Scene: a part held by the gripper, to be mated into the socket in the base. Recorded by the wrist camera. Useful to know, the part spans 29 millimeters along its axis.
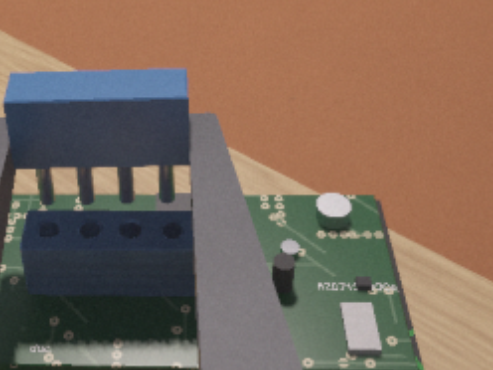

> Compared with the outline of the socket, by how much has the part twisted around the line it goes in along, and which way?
Anticlockwise, 1.6°.
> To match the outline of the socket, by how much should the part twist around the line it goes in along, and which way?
Clockwise, 1.6°.
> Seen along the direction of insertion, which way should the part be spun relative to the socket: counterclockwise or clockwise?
It should be spun clockwise.
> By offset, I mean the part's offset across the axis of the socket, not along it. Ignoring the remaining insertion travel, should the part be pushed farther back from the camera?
No.
